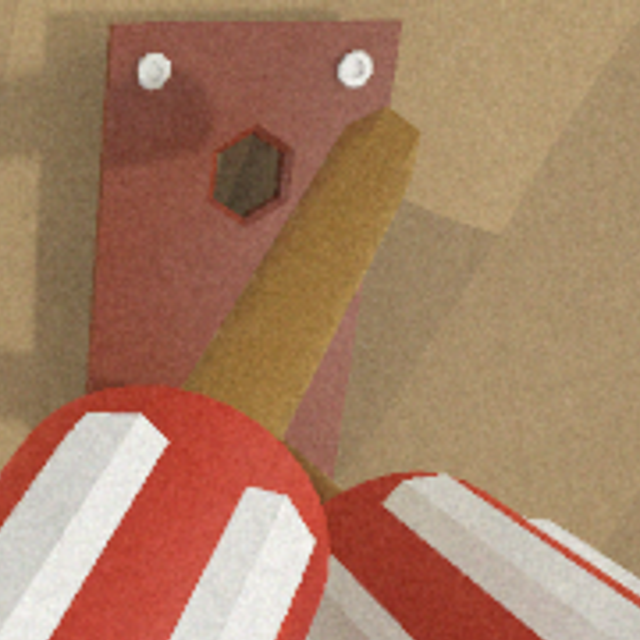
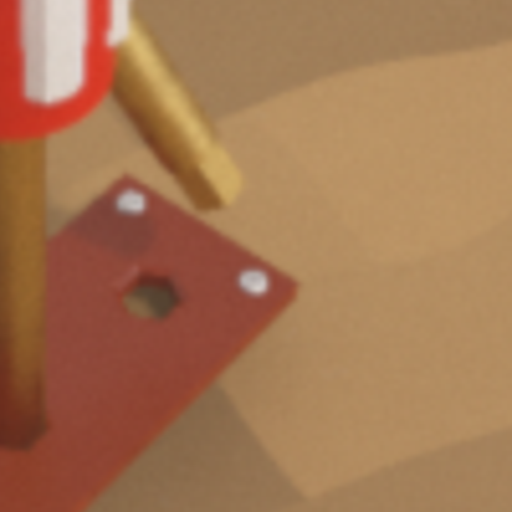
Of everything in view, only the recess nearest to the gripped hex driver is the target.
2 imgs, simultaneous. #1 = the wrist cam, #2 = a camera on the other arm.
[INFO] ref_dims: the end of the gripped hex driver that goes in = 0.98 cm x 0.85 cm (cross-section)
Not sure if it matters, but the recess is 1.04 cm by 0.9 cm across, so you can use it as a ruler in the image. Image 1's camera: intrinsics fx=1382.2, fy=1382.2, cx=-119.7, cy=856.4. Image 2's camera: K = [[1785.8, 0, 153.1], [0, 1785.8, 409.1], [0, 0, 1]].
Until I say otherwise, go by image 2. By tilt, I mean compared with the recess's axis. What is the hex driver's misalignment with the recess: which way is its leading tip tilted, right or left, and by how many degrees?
Right, 30 degrees
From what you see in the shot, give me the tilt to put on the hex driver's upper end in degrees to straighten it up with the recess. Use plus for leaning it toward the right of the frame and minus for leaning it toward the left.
30°
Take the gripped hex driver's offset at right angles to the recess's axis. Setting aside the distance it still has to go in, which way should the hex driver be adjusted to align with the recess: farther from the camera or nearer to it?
Farther
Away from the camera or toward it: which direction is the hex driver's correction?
Away from the camera.
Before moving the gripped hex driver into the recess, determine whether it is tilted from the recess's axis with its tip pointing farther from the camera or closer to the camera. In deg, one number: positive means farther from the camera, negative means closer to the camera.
-1
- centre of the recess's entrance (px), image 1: [250, 176]
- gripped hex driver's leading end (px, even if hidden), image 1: [379, 149]
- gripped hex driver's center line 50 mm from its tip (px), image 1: [275, 335]
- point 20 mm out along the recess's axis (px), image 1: [289, 186]
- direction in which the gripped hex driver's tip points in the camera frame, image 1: [0.42, -0.66, 0.62]
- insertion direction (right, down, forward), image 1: [-0.01, -0.49, 0.87]
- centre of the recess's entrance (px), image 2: [150, 292]
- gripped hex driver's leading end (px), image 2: [218, 191]
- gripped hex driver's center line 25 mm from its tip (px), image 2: [141, 78]
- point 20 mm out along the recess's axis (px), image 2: [156, 211]
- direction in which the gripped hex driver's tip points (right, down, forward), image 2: [0.46, 0.55, 0.69]
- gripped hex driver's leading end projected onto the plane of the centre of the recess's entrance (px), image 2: [204, 302]
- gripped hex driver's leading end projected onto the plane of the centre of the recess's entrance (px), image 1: [315, 140]
